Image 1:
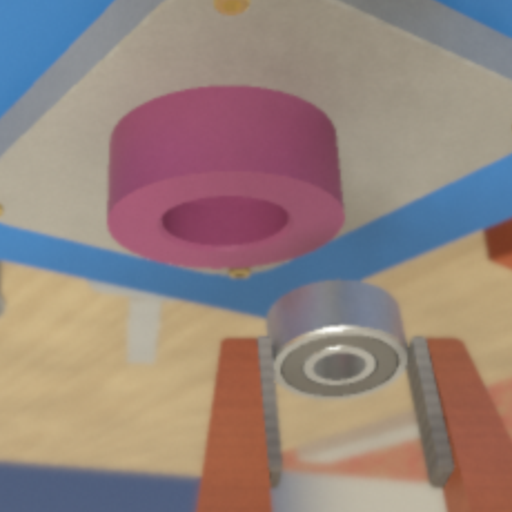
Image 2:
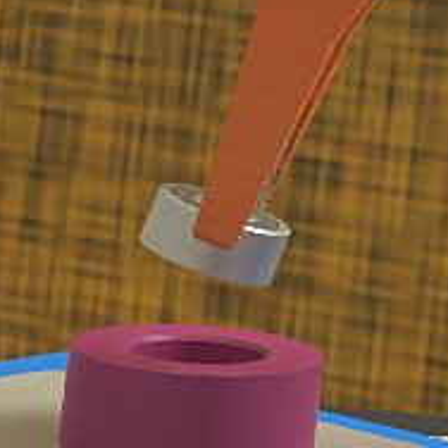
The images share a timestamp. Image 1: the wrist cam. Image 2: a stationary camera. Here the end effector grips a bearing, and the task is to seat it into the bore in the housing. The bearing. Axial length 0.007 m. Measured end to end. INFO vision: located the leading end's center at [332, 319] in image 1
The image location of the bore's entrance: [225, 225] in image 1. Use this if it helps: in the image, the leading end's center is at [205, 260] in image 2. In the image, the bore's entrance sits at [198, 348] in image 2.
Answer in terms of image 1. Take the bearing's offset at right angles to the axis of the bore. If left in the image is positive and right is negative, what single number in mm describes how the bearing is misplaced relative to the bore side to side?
-13.2 mm
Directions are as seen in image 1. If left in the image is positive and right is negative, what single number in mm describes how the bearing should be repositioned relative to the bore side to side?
+13.2 mm
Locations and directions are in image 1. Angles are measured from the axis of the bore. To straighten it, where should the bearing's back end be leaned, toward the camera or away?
It should be leaned away from the camera.
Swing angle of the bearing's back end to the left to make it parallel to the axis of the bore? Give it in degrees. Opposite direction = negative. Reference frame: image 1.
1.9
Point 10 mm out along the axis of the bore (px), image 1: [227, 296]
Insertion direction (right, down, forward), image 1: [0.00, -0.89, 0.46]
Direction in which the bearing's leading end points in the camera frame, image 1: [0.00, -0.73, 0.68]
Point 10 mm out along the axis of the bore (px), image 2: [207, 270]
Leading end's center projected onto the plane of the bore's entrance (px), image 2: [192, 370]
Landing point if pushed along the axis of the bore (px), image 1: [323, 221]
